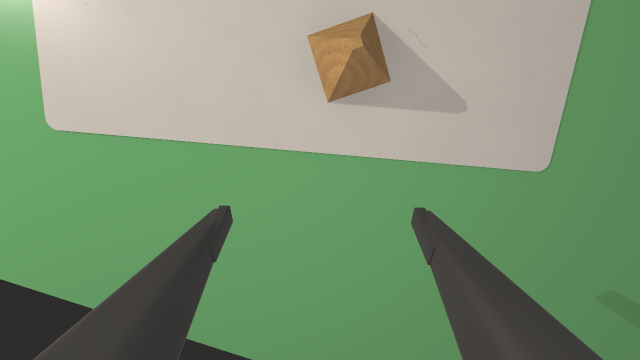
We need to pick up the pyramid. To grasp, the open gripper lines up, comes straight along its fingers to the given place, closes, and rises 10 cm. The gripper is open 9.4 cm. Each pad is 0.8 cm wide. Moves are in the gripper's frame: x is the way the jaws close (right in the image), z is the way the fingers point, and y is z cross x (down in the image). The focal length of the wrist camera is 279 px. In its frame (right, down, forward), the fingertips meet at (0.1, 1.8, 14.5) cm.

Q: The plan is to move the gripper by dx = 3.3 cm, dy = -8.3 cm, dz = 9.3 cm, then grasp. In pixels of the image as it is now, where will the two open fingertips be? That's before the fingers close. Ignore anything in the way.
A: (302, 24) and (447, 24)

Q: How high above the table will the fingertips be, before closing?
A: 2.9 cm

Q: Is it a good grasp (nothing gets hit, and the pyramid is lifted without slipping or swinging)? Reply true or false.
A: false

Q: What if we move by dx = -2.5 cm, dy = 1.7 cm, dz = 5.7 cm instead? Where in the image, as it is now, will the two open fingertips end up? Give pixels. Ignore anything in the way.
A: (222, 182) and (351, 183)

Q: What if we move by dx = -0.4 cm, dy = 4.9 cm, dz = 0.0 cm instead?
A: (238, 276) and (391, 278)
